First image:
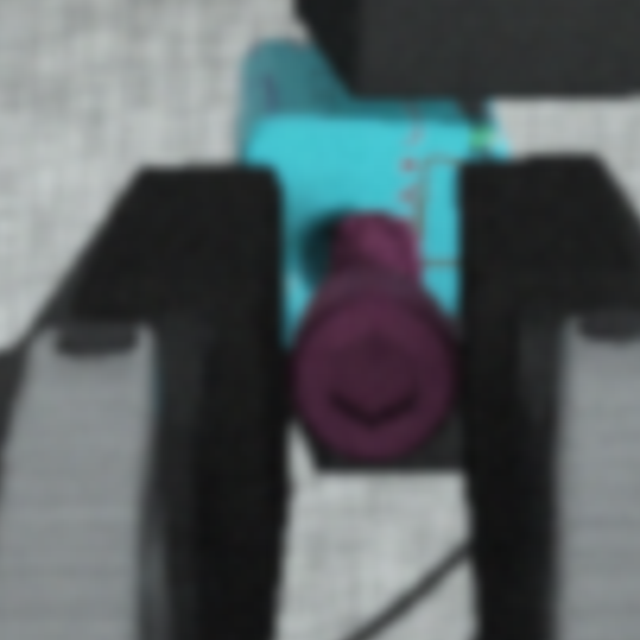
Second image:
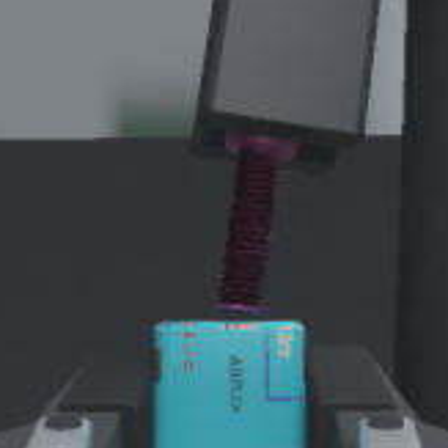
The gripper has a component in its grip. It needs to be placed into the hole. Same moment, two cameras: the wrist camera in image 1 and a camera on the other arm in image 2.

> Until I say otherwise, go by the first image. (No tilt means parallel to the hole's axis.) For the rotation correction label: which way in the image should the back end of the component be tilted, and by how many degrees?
Right, 2.8°

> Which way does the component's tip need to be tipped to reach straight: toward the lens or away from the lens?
Toward the lens, by 8.7°.

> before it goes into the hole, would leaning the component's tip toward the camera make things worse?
no

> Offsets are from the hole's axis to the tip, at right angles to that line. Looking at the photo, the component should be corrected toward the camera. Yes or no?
No

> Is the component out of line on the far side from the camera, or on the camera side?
On the camera side, 2 mm.

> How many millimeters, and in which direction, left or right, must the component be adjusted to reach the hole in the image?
3 mm, left

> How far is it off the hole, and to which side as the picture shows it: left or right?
3 mm to the right

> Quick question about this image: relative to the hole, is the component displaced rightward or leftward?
It's displaced rightward.
